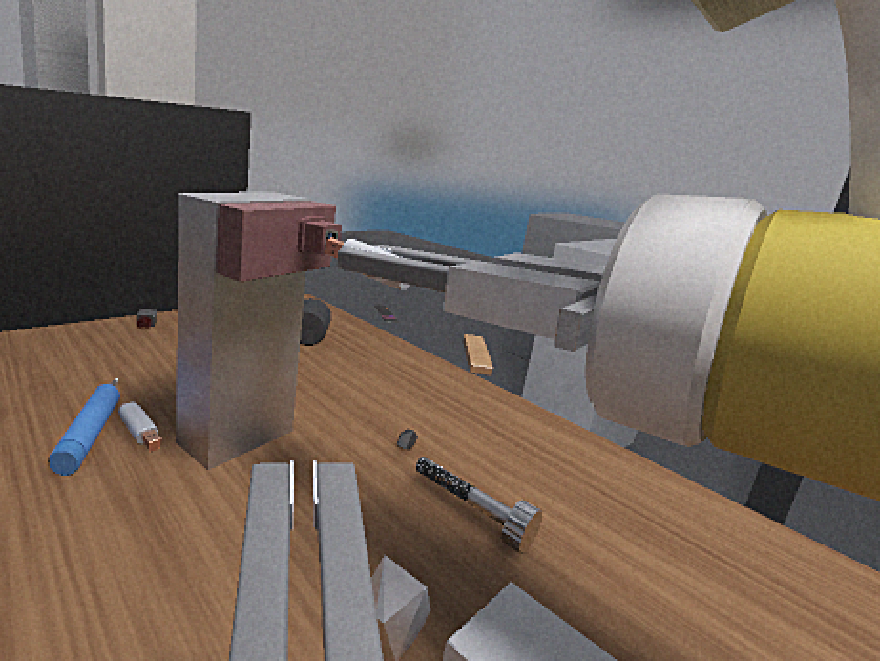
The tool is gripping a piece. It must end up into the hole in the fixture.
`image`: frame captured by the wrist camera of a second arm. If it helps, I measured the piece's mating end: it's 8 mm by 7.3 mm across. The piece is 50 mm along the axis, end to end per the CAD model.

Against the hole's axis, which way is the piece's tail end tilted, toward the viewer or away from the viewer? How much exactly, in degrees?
Hard to tell from this view: somewhere between 24° toward and 15° away. A closer look or another angle would help.
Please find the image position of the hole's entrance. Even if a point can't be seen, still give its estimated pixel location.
(331, 239)
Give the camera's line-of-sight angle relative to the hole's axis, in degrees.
50°
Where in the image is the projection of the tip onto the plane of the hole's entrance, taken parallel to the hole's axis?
(327, 244)
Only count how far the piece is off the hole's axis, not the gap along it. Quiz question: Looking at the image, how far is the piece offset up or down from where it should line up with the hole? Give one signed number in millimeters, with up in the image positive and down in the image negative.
-3 mm
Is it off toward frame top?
No
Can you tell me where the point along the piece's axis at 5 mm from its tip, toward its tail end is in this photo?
(337, 248)
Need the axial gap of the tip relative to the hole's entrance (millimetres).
2 mm
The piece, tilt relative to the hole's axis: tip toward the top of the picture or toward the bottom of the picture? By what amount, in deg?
Unclear from this view: somewhere between 38° up and 1° down. I'd look again from closer, or from another side.
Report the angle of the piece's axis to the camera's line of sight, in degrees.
52°
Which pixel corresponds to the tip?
(330, 245)
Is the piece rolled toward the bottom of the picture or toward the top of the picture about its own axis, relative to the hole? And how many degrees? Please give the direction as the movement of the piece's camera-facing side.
Can't tell exactly from this view: probably between 28° up and 18° down. I'd look again from closer, or from another side.
